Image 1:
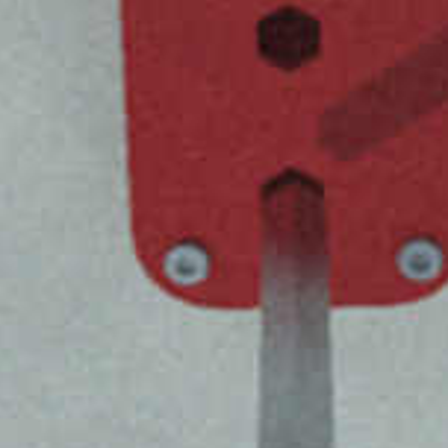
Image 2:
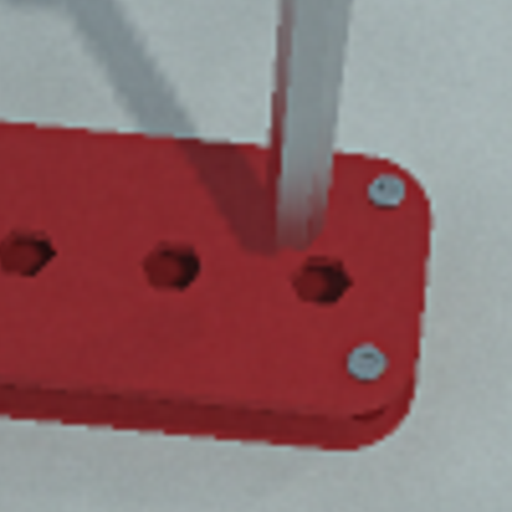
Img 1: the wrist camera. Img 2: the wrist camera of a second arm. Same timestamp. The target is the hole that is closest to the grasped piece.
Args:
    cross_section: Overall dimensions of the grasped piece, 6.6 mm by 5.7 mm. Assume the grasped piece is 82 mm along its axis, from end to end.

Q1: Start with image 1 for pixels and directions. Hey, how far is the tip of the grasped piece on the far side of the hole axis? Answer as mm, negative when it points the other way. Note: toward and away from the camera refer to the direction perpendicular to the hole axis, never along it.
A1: -3.0

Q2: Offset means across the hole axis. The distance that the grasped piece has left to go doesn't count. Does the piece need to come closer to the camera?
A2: No.

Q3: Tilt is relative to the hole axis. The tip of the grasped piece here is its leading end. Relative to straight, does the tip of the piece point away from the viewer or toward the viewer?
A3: toward

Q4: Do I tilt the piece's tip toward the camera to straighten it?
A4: No.

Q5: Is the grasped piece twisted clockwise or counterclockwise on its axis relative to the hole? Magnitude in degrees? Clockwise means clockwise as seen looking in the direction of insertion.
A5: 1 deg clockwise

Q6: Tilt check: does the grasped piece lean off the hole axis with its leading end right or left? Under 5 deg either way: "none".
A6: none
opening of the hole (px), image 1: (292, 200)
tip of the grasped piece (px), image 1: (295, 212)
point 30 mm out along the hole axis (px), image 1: (291, 356)
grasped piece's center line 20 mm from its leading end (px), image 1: (295, 333)
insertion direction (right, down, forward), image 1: [0.02, -0.23, 0.97]
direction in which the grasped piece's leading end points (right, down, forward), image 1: [0.01, -0.29, 0.96]
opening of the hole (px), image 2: (320, 280)
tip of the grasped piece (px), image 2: (293, 228)
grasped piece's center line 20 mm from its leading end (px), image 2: (304, 116)
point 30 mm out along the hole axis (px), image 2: (319, 114)
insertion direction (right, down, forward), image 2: [0.00, 0.48, 0.88]
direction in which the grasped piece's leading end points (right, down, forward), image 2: [-0.07, 0.47, 0.88]
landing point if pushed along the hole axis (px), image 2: (294, 275)
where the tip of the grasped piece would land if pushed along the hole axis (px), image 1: (295, 171)
